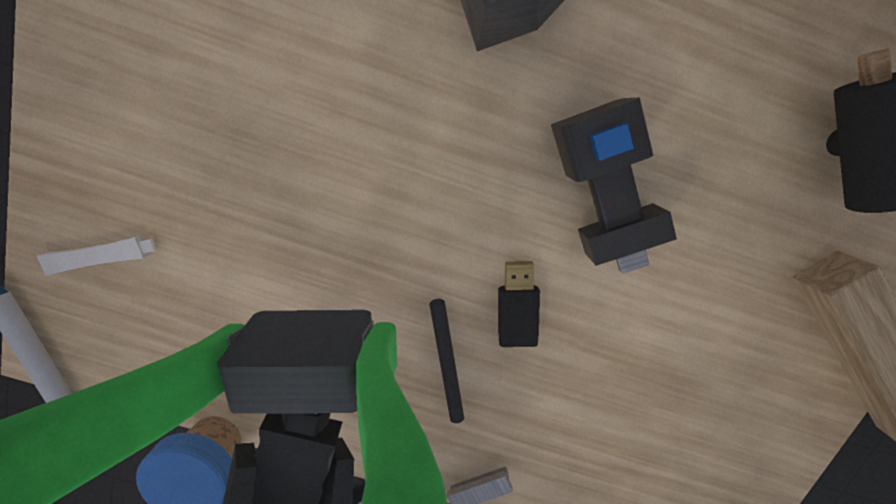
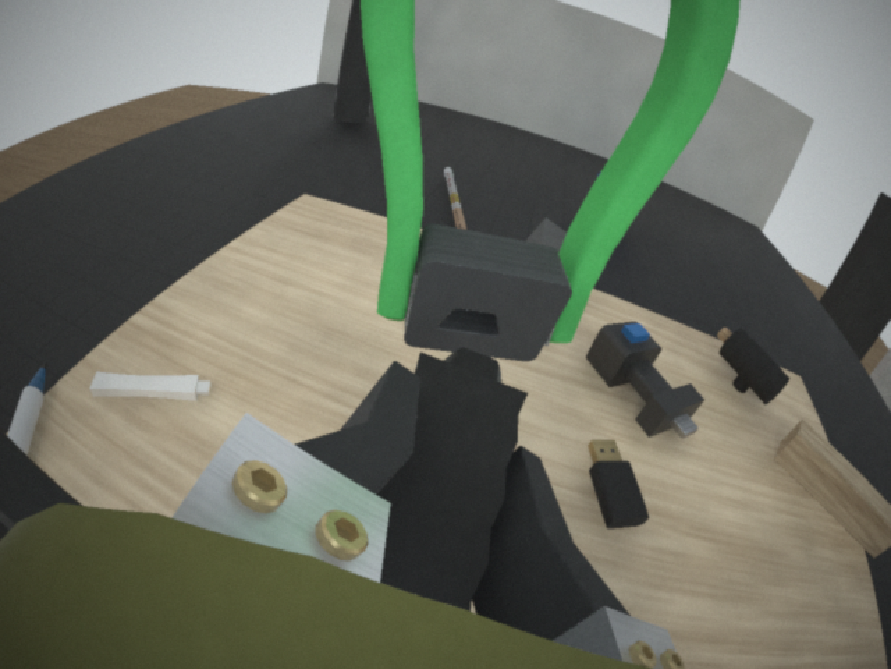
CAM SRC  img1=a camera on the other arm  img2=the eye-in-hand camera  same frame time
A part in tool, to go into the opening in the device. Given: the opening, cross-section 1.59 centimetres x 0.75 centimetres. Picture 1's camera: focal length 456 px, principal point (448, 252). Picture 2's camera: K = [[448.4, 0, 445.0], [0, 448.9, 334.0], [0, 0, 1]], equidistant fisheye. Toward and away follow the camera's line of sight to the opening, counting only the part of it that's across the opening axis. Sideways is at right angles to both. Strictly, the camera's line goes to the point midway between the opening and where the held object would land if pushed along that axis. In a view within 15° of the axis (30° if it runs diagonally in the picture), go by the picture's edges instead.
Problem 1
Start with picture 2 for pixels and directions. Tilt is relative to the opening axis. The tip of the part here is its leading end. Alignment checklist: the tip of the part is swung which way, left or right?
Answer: right
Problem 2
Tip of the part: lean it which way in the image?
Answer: Left
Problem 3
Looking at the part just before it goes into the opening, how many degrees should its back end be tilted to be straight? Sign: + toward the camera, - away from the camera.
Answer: -6°
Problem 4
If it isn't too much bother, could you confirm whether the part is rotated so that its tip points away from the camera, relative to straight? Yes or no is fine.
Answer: Yes
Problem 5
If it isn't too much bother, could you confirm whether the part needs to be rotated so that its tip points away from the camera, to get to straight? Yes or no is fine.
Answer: No
